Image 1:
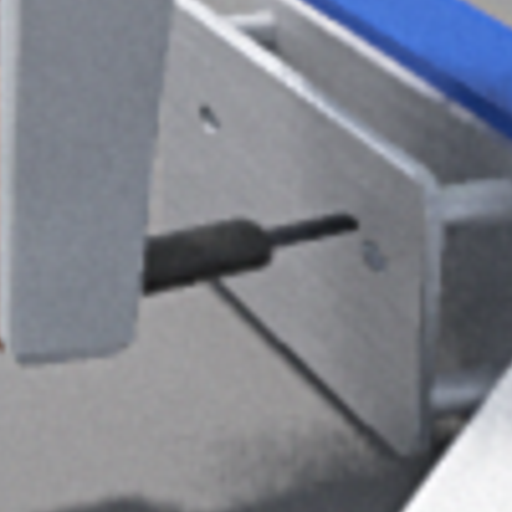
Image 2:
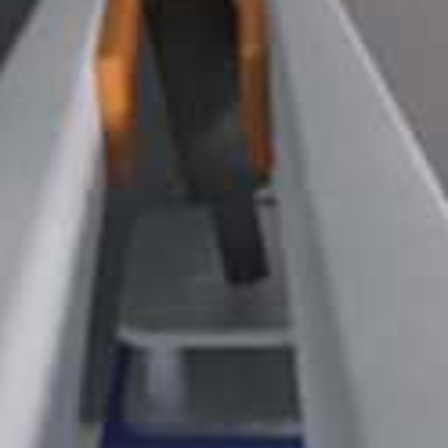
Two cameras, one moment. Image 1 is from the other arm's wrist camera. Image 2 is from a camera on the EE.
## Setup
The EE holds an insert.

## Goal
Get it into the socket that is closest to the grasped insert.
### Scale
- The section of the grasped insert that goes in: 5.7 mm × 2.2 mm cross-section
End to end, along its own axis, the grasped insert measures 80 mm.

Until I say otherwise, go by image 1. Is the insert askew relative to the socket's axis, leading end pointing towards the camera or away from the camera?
away

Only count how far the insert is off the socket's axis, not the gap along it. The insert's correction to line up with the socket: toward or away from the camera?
Toward

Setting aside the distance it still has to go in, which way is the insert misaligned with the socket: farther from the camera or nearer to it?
Farther

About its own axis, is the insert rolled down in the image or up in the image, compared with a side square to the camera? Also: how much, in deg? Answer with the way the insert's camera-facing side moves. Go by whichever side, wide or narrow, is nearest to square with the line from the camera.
Hard to tell from this view: probably between 23 degrees up and 23 degrees down. I'd look again from closer, or from another side.

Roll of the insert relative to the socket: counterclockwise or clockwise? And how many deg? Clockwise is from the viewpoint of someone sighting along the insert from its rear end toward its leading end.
14 degrees counterclockwise

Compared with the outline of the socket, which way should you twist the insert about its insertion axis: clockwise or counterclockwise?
Twist it clockwise.

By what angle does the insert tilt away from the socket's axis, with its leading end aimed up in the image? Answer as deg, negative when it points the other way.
+3

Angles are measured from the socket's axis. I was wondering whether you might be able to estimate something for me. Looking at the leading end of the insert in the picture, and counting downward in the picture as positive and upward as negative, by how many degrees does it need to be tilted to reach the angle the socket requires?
+3°

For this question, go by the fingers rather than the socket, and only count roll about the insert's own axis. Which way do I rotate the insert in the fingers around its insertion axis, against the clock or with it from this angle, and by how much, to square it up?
With the clock, 11°
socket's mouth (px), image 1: (374, 256)
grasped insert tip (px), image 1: (346, 222)
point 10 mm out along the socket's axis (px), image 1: (290, 270)
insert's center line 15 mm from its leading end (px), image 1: (228, 248)
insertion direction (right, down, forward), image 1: [0.81, -0.20, 0.55]
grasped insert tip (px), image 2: (249, 280)
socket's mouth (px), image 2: (209, 278)
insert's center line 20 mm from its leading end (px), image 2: (217, 136)
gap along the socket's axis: 1.0 mm
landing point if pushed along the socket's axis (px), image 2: (249, 286)
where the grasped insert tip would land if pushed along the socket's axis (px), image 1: (354, 221)
